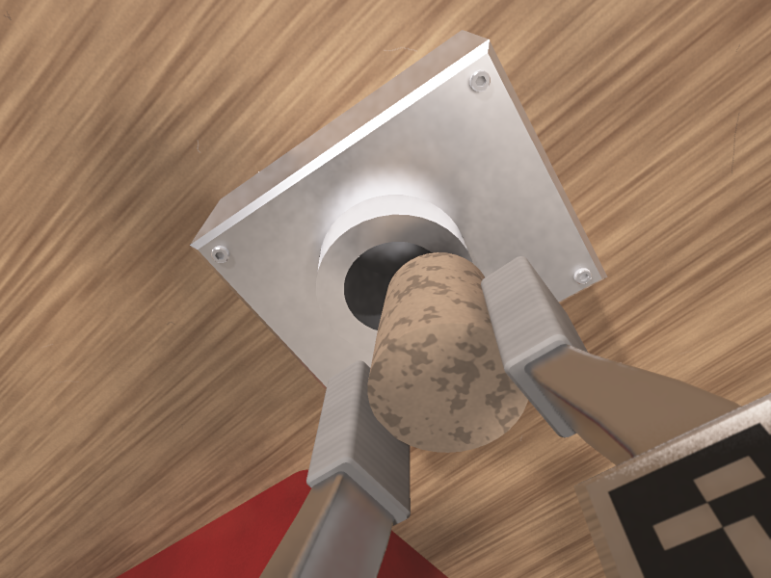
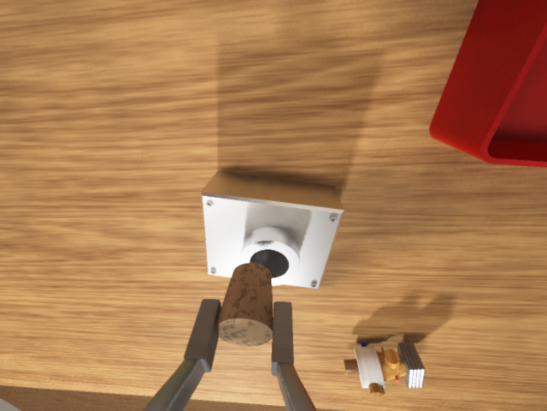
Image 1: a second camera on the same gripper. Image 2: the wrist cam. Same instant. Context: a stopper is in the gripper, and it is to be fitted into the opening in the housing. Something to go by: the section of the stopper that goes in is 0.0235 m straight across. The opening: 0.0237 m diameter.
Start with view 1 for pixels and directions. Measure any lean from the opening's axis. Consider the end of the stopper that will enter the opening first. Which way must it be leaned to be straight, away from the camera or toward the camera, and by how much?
Toward the camera, 3°

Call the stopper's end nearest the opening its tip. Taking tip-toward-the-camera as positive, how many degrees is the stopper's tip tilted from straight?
-3 degrees

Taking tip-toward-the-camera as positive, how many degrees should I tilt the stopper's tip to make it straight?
3 degrees

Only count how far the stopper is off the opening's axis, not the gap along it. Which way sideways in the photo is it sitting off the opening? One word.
right

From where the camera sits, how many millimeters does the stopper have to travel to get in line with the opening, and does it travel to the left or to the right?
8.3 mm, to the left

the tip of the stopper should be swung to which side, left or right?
left

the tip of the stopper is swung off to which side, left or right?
right

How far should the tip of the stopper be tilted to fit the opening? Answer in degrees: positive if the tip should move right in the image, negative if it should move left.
-4°

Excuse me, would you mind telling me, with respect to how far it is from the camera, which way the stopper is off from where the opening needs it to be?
Too near the camera

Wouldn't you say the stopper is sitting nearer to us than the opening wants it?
Yes
